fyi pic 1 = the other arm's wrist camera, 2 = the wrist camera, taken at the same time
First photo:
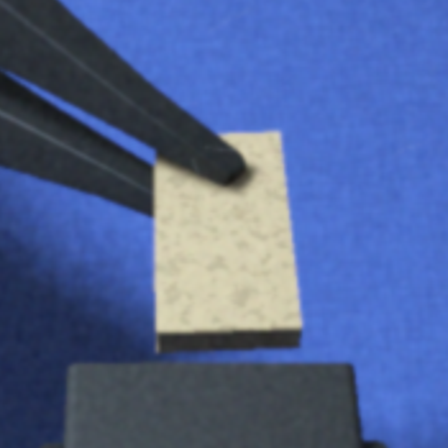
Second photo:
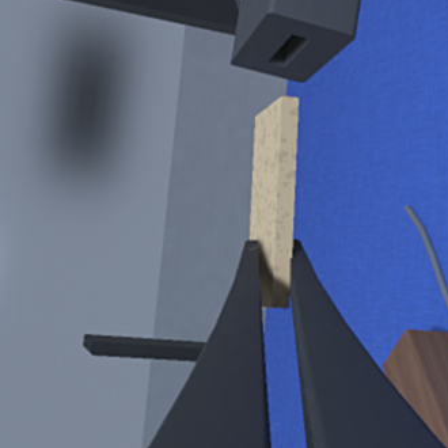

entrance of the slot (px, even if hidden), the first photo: (209, 413)
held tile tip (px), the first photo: (228, 340)
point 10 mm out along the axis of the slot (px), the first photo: (206, 341)
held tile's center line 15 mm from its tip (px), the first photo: (223, 254)
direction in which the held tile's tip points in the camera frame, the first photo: [0.01, 0.72, -0.69]
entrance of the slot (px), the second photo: (287, 51)
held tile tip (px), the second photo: (276, 107)
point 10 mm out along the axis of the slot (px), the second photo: (279, 103)
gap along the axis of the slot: 10.1 mm
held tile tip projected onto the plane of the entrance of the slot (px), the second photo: (284, 55)
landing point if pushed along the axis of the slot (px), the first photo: (232, 414)

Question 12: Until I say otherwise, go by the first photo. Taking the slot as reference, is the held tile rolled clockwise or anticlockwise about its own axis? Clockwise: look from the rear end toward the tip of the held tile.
clockwise

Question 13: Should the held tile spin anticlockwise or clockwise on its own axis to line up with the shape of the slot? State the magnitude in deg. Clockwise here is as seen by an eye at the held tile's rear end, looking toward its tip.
2° anticlockwise

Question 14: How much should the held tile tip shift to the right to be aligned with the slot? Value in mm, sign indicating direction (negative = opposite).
-2.3

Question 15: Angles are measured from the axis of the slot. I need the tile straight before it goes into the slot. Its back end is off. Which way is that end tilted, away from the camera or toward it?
Away from the camera.

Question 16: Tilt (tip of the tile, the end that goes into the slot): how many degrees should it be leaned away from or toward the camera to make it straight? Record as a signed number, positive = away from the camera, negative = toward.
7°

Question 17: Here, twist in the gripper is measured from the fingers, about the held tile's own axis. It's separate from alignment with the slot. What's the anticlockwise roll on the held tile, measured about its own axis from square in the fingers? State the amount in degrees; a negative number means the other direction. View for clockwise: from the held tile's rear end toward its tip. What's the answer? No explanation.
-16

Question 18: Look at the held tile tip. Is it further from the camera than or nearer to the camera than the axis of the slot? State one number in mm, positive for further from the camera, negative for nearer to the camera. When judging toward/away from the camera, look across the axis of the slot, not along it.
+0.2

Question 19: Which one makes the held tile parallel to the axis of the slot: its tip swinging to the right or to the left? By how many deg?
0°
